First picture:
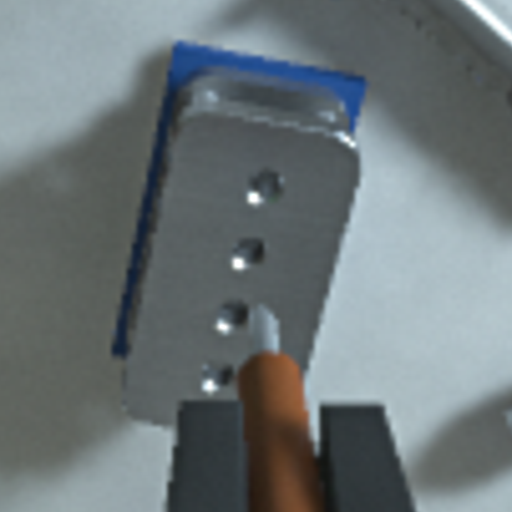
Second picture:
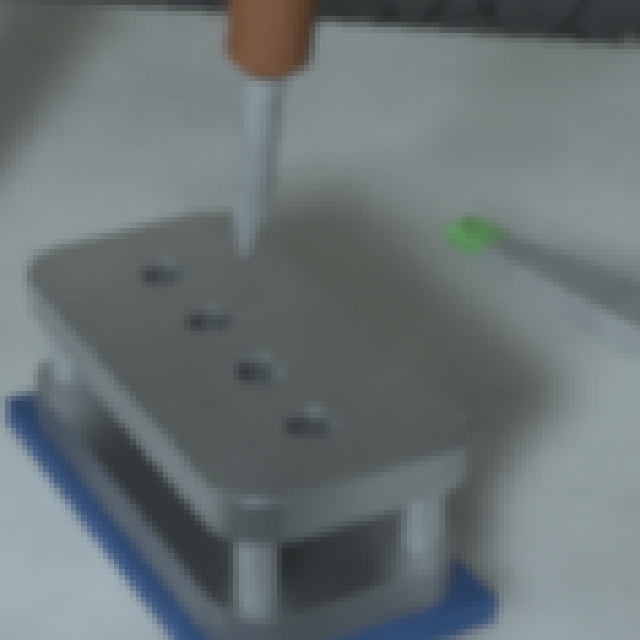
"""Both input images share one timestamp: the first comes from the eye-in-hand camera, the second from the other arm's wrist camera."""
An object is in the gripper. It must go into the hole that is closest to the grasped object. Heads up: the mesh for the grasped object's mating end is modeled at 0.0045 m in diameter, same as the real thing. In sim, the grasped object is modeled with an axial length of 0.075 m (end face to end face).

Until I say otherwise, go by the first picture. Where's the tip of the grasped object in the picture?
(259, 305)
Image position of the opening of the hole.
(249, 253)
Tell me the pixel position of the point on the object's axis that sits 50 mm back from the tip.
(279, 466)
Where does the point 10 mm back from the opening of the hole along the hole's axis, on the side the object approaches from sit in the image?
(251, 281)
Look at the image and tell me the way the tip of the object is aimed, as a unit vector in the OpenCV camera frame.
[0.00, -0.22, 0.98]
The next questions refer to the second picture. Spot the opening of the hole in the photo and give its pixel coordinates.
(256, 368)
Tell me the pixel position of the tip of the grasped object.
(244, 256)
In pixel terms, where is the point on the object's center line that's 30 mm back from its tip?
(271, 28)
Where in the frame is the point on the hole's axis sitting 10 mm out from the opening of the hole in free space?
(258, 299)
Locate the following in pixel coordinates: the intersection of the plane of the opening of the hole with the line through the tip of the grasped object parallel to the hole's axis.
(243, 367)
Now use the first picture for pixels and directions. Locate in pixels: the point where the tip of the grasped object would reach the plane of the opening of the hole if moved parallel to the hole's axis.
(255, 259)
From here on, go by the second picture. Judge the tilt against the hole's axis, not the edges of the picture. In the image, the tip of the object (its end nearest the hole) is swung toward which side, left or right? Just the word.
left
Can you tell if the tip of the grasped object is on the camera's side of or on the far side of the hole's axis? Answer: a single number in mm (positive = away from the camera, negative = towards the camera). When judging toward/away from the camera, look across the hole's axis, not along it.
0
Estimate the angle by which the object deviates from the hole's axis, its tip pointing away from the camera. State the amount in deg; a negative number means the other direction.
6
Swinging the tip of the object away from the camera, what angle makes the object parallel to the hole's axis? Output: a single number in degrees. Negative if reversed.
-6
